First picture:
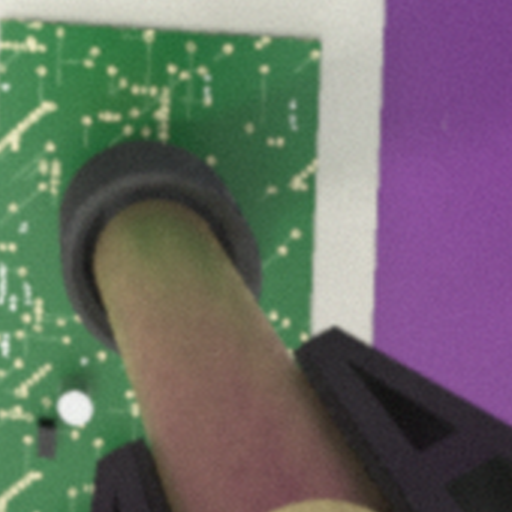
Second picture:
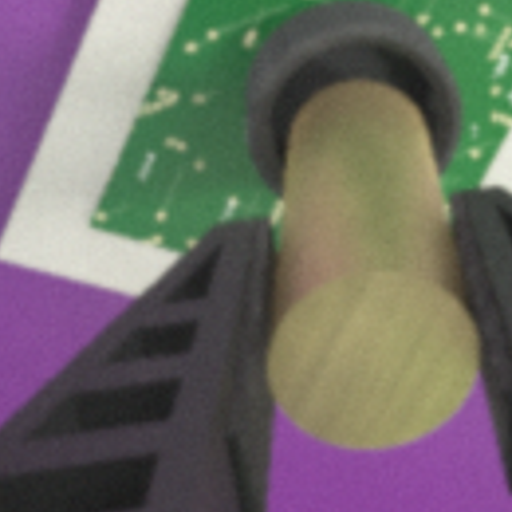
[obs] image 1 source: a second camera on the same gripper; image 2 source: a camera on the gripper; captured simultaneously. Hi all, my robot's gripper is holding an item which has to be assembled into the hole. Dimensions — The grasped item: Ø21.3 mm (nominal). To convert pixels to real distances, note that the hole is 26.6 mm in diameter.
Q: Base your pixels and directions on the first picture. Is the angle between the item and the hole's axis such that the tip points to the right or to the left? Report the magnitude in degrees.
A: Left, 5.7 deg
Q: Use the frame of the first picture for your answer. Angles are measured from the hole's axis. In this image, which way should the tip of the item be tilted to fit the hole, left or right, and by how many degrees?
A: Right, 5.7 degrees
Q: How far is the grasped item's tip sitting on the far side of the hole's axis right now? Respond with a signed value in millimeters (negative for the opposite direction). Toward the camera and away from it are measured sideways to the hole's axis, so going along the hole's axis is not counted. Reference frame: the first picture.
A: -2.3
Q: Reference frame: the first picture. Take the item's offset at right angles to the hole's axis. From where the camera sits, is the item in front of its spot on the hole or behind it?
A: in front
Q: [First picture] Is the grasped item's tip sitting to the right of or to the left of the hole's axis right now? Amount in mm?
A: Left, 0.3 mm
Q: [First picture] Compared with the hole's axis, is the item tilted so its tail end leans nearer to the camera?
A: No
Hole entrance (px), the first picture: [161, 270]
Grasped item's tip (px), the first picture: [156, 262]
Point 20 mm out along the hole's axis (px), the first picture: [188, 358]
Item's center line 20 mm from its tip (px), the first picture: [198, 350]
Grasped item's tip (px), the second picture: [358, 144]
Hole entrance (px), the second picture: [357, 127]
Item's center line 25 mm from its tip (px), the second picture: [364, 224]
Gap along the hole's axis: 1.3 mm
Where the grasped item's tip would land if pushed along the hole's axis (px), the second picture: [357, 141]
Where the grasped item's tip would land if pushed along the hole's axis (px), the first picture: [155, 257]
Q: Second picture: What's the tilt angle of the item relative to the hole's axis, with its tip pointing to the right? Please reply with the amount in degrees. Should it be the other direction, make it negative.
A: +4.6
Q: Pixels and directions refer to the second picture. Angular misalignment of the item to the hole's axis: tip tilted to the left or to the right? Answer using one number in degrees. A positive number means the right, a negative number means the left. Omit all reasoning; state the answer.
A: +4.6
